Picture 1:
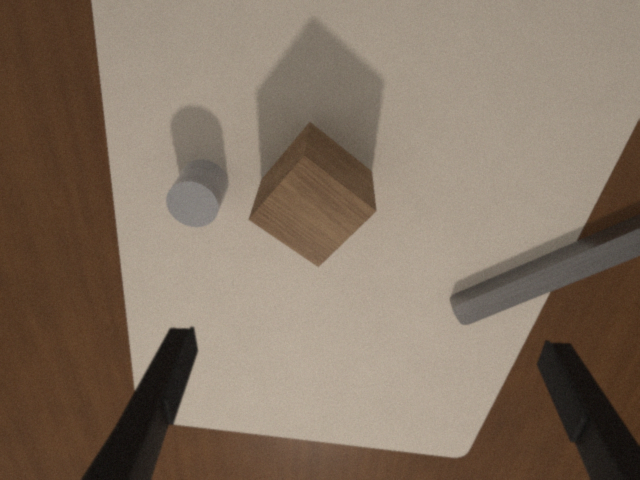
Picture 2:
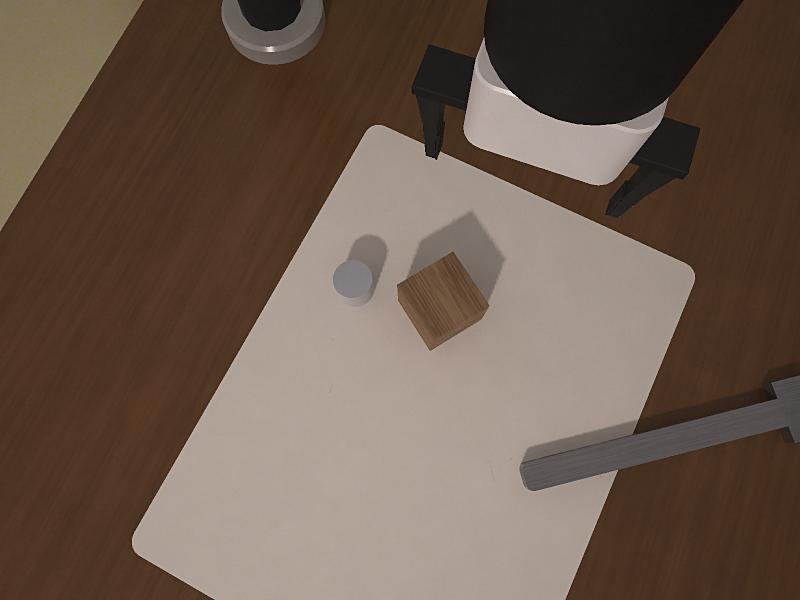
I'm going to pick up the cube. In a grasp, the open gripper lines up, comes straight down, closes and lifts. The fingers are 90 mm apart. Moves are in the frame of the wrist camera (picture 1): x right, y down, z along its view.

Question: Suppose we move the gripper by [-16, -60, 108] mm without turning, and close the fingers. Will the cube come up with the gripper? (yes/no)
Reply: no
